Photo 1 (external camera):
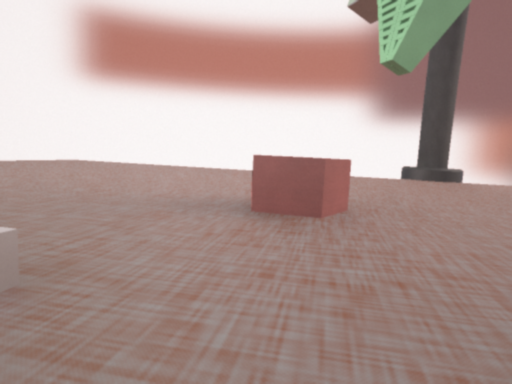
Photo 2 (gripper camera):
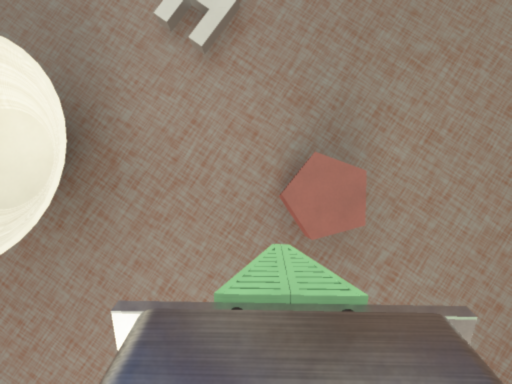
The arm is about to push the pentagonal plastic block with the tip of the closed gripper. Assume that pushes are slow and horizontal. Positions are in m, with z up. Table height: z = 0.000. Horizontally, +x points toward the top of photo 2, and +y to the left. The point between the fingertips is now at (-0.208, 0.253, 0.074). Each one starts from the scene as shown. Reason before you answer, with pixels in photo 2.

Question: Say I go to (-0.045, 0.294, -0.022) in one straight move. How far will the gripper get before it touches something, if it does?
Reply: Path of the gripper's tip: (280, 255) to (224, 47)
Height above the table: 0.074 m to -0.022 m
After 0.145 m, a finger hits the table at (229, 89).
Answer: About 0.145 m

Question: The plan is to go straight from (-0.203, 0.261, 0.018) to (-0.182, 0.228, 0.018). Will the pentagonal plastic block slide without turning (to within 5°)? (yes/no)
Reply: Center of mass: (323, 197)
Path: (263, 236) to (311, 205)
The line of the push goes through the center of mass.
That leaves almost no lever to turn it.
Answer: yes
